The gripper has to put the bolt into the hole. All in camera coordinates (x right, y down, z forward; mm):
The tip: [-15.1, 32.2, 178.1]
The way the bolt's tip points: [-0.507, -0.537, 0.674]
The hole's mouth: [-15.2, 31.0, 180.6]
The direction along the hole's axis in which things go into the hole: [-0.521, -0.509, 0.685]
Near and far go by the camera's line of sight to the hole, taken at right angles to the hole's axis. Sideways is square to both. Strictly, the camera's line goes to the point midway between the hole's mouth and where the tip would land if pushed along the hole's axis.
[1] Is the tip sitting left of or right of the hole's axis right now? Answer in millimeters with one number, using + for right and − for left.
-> -1
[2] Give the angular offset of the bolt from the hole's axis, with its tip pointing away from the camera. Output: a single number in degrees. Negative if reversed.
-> -1.2
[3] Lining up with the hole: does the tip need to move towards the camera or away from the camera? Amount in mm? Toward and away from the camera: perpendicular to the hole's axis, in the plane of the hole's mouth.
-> Away, 1 mm
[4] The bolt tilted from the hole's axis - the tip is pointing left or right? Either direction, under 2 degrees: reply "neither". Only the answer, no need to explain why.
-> neither
